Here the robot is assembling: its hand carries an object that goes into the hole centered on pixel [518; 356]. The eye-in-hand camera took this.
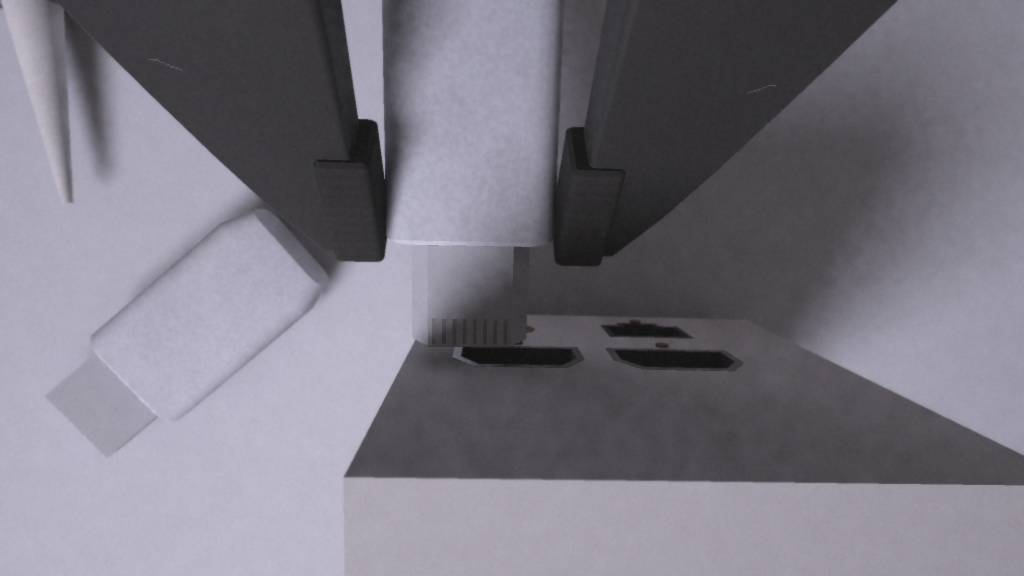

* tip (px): (469, 338)
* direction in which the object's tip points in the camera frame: [-0.03, 0.97, 0.23]
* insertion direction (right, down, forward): [-0.03, 0.99, 0.15]
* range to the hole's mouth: 8.7 cm
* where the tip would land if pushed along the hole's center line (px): (469, 356)
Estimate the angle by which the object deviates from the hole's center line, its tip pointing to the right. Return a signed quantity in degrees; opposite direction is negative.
0
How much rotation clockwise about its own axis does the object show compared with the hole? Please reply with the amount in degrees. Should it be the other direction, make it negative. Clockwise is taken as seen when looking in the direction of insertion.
-2
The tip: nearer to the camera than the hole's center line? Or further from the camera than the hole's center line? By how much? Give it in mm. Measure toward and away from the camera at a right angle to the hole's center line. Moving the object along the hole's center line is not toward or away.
nearer, 1 mm
